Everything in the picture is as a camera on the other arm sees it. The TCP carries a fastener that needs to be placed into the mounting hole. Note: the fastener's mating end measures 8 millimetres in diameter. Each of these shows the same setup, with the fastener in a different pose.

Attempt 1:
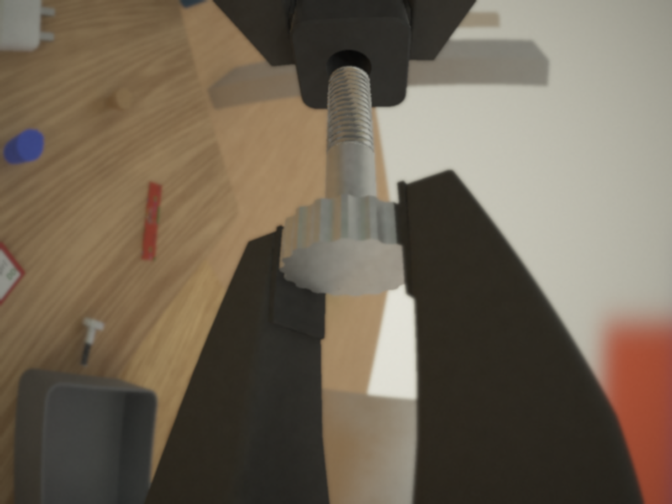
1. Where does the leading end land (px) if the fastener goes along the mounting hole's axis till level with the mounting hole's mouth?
(348,67)

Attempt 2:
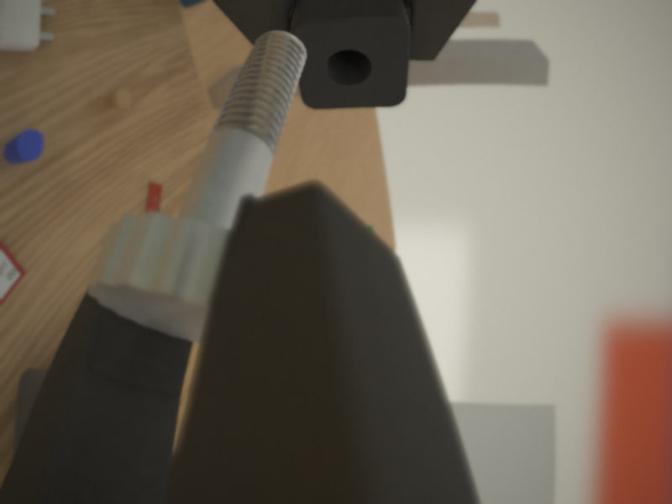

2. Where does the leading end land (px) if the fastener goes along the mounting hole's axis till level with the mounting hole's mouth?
(291,1)
